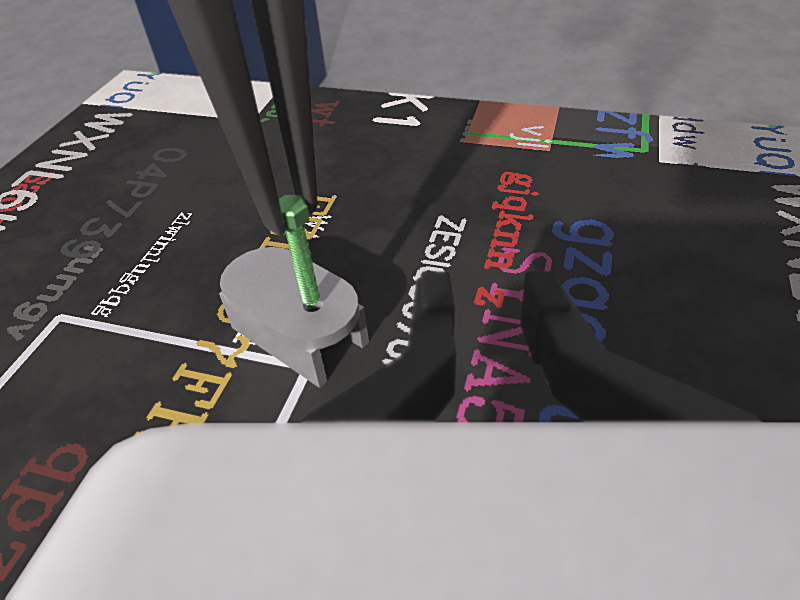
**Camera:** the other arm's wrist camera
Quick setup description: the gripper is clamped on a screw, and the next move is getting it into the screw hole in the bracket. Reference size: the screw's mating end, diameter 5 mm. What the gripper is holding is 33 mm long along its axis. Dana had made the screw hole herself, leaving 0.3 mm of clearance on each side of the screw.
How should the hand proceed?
It's lined up and straight, so push it straight in.
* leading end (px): (311, 299)
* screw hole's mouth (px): (312, 304)
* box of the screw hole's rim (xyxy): [302, 297, 322, 312]
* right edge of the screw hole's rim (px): (322, 302)
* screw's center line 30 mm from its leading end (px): (290, 212)
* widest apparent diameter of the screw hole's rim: 20 px
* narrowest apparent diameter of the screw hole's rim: 14 px
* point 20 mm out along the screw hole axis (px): (300, 251)
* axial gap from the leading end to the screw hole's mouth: 2 mm
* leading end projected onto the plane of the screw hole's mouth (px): (312, 305)
